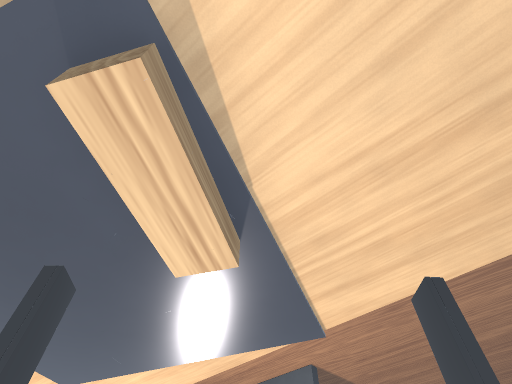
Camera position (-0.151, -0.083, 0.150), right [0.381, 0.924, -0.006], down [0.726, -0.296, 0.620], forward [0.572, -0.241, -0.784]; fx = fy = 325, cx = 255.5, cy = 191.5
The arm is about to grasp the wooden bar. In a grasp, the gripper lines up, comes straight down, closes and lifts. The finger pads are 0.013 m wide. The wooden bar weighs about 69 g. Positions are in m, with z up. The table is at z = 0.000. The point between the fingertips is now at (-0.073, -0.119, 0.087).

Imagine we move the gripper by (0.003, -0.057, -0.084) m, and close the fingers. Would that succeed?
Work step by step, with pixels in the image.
Open fingertips: (62, 180) and (256, 187)
Their height above the table: 0.003 m
Way in: clear.
The fingers overlap it by 0.019 m from their tips.
Width at the pads: 0.045 m
Once gripped, the pads press on it about 15° from head-on.
Weight: about 69 g
Center of mass: (167, 182), 0.008 m horizontally from the middle of where it's gripped
The pads can hold that.
Answer: Yes

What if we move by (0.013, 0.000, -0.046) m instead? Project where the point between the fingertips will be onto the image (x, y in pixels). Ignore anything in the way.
(260, 212)

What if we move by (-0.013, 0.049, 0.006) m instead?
(408, 227)

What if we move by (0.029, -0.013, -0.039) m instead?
(248, 253)

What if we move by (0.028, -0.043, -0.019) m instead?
(183, 304)
